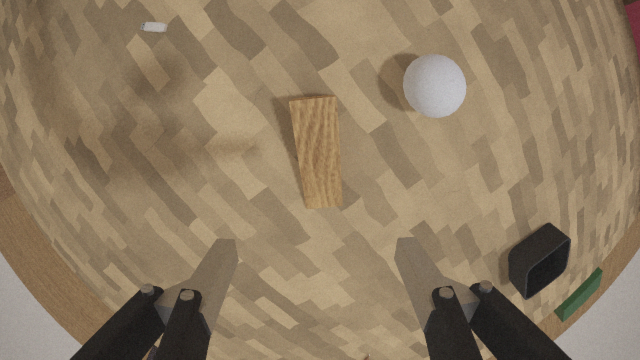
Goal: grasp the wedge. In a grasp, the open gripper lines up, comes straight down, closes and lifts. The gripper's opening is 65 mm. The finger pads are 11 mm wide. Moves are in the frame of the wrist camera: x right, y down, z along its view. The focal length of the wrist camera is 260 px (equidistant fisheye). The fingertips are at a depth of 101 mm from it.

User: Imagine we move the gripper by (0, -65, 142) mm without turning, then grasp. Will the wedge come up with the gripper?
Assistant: Yes

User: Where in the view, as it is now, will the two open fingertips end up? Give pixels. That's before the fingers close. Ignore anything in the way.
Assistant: (283, 142) and (352, 141)

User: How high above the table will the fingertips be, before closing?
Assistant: 12 mm

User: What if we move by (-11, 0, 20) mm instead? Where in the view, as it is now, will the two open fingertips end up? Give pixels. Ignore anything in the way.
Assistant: (228, 238) and (361, 239)

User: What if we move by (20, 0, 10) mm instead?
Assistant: (287, 246) and (430, 241)

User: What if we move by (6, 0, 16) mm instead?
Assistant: (259, 242) and (398, 240)

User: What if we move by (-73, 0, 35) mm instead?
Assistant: (147, 226) and (243, 231)

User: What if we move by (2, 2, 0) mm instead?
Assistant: (242, 254) and (400, 252)

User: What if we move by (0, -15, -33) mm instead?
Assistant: (199, 229) and (429, 227)

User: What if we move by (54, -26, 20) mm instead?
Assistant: (363, 186) and (479, 184)
